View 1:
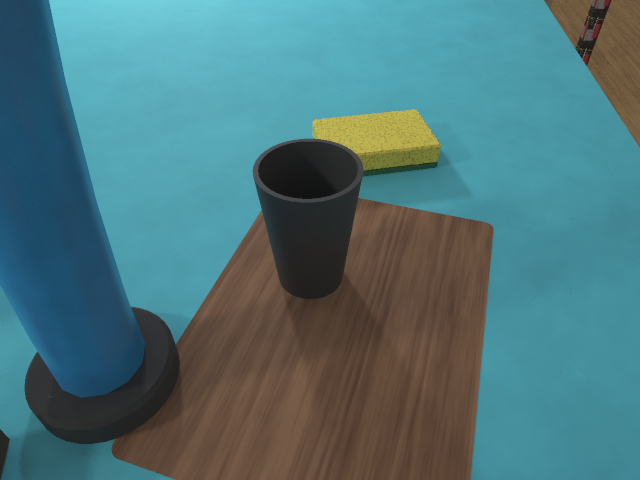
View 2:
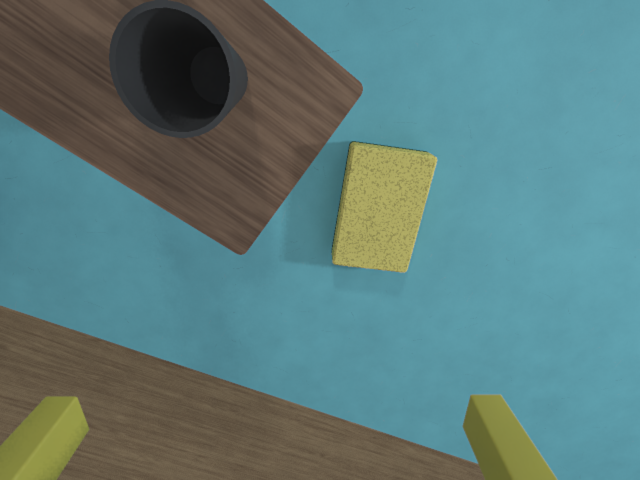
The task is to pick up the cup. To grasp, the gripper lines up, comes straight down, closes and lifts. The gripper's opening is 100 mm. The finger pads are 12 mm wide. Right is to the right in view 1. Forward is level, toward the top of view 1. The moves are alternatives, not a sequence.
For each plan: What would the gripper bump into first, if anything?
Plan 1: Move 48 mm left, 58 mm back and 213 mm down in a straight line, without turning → The cup
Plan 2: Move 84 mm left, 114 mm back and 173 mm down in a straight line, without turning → Nothing
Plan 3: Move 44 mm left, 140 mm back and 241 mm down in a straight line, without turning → The cup
